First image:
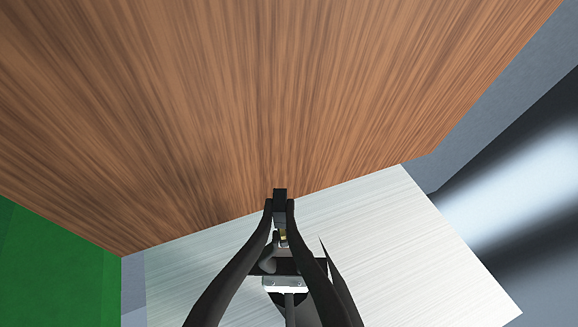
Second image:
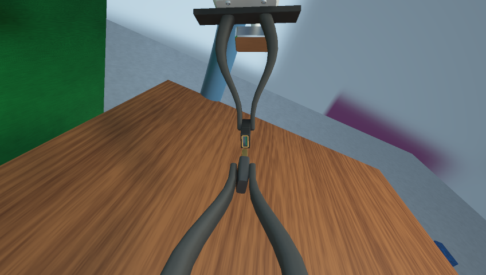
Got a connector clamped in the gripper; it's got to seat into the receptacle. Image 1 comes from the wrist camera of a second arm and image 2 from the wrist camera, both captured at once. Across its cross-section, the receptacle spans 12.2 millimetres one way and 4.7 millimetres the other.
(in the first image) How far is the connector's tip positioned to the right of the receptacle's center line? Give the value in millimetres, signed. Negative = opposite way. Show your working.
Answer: Tip at (282,229), receptacle at (281,218)
Gap along the axis ≈ 22.5 mm
Pushed straight in, it lands at (281,219)
Its miss has a component of 0.3 px to the left
Scale that way ≈ 1.32 px/mm
Offset = 0.3 / 1.32 = 0.2 mm
Answer: -0.2
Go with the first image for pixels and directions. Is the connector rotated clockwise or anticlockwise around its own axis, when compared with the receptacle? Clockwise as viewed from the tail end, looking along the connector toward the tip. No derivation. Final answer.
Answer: Clockwise
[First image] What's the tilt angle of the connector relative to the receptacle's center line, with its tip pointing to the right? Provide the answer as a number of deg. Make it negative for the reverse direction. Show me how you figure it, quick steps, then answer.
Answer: Tip at (282,229)
30 mm back along its center line: (283,237)
If it were straight, that would be at (283,239)
The difference has a component of 0.7 px to the right
At about 1.06 px/mm, that's 0.7 / 1.06 = 0.7 mm
Its tail end leans asin(0.7 / 30) = 1° that way, so its tip points to the left
Answer: -1
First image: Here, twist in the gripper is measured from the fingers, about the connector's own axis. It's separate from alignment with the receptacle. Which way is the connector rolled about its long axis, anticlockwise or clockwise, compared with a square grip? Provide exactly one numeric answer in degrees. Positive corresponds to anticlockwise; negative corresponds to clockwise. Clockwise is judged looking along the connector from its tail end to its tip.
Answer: -10
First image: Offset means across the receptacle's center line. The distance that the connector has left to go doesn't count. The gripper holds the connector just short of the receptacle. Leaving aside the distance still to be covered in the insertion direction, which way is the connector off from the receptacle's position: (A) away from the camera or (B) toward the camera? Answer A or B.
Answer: B
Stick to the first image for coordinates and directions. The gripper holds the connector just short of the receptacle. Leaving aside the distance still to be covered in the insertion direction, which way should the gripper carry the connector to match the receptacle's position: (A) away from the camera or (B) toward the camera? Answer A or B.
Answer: A
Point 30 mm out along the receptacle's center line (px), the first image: (282,230)
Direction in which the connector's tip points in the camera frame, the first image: [-0.02, -0.50, -0.87]
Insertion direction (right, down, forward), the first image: [-0.01, -0.55, -0.83]
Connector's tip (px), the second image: (243,154)
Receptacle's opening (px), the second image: (245,141)
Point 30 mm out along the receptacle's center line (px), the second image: (243,160)
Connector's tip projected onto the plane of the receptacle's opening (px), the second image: (245,140)
